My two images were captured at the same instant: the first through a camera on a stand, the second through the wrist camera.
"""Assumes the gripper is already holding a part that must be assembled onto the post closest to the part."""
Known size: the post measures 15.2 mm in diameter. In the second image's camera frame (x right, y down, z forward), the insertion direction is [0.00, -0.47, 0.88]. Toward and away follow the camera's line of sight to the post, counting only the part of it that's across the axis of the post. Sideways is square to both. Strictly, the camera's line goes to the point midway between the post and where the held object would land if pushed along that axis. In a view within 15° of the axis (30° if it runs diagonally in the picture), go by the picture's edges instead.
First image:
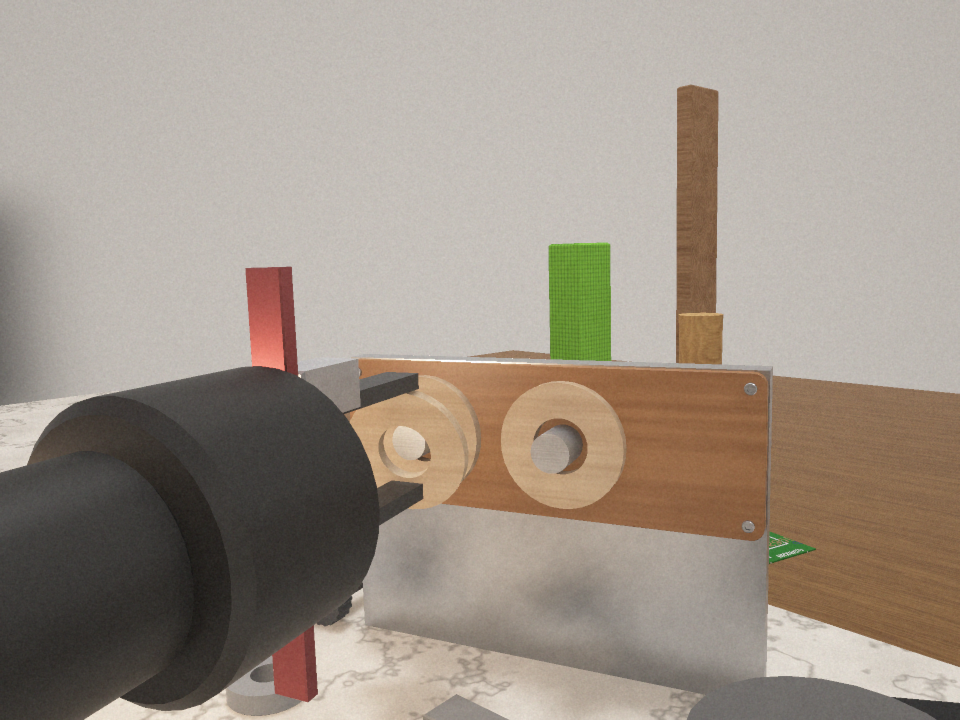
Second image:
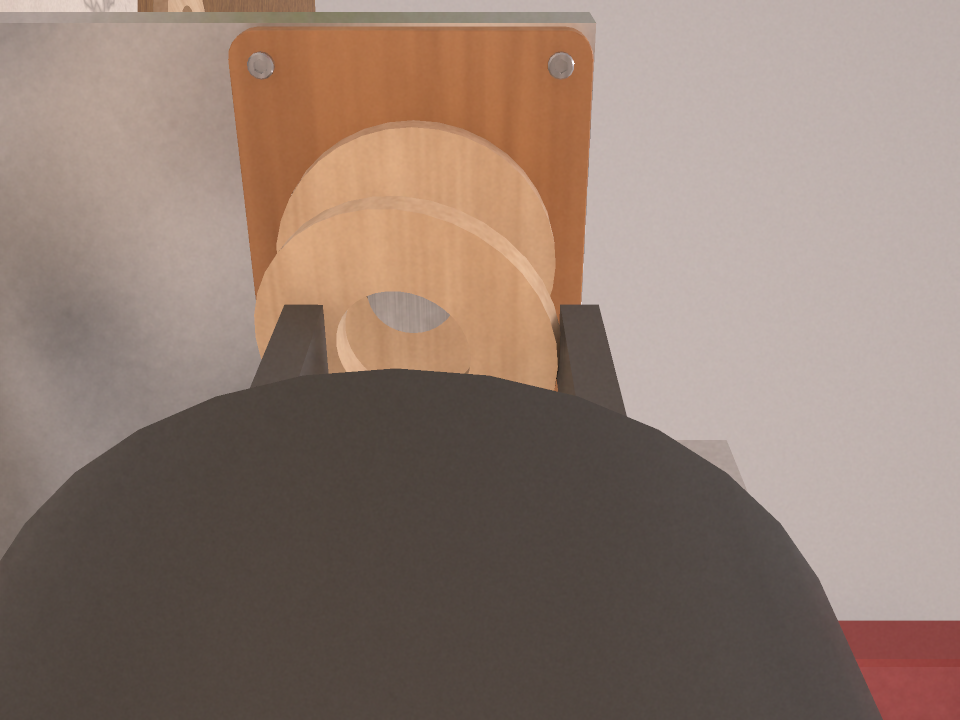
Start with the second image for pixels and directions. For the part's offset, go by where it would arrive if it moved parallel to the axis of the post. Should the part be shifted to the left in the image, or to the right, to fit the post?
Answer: It should be shifted to the left.

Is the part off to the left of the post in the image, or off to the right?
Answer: It's off to the right.

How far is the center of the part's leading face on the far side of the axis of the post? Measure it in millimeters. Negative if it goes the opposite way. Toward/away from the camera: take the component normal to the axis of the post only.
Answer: +4.4

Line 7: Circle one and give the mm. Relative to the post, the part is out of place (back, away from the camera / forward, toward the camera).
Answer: Back, away from the camera, 4.4 mm

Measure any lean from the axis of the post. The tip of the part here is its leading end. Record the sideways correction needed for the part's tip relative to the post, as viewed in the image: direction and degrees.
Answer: Left, 9.7°

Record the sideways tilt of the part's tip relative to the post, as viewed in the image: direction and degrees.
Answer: Right, 9.7°

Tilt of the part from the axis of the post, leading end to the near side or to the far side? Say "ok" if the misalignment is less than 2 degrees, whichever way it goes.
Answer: near side

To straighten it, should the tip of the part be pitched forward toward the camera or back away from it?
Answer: The tip should be pitched back away from the camera.
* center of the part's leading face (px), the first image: [409, 446]
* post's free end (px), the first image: [408, 441]
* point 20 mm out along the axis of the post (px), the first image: [382, 453]
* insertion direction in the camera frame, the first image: [0.42, -0.13, 0.90]
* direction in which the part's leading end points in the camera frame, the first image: [0.31, -0.32, 0.90]
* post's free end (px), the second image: [412, 292]
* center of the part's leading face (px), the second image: [410, 335]
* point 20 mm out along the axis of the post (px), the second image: [404, 346]
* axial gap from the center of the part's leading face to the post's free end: 7.2 mm
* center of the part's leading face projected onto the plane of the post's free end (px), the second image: [413, 316]
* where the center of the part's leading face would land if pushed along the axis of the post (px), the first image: [418, 442]
